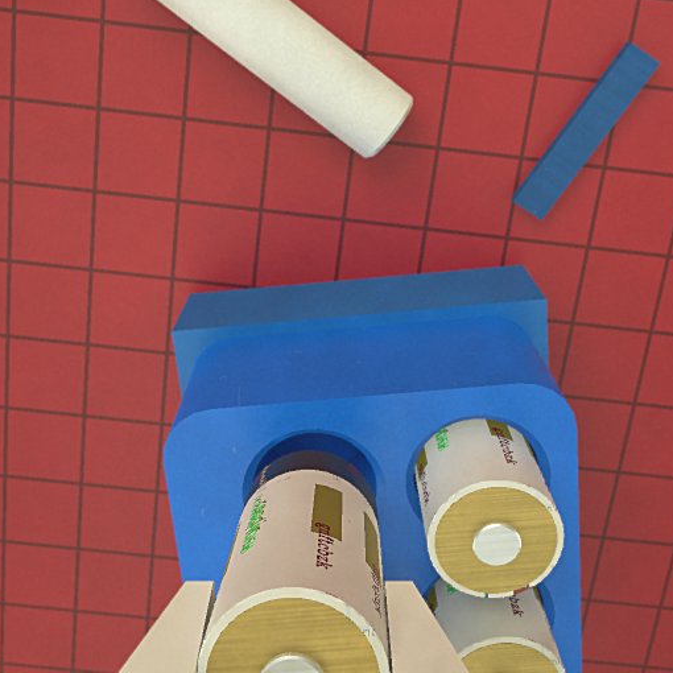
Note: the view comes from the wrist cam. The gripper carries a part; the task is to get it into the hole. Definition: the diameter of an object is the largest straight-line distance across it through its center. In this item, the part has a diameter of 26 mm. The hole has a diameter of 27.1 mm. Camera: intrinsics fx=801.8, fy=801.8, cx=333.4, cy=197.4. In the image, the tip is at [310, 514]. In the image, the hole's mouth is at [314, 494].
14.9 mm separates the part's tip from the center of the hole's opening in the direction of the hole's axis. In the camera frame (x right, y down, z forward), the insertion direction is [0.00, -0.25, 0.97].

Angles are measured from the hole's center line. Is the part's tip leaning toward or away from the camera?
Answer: It's leaning away from the camera.

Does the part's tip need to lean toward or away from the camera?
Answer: It needs to lean toward the camera.

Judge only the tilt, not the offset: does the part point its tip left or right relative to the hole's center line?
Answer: right

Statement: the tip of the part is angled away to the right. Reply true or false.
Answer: true

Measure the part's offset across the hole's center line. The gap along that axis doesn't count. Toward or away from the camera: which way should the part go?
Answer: Away from the camera

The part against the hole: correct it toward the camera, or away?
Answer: away
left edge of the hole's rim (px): [251, 491]
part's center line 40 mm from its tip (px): [297, 638]
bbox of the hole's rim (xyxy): [251, 437, 377, 548]
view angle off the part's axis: 24.8°
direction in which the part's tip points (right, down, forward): [0.02, -0.05, 1.00]
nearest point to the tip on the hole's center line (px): [312, 539]
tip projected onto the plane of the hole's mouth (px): [312, 470]
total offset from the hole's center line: 5.7 mm
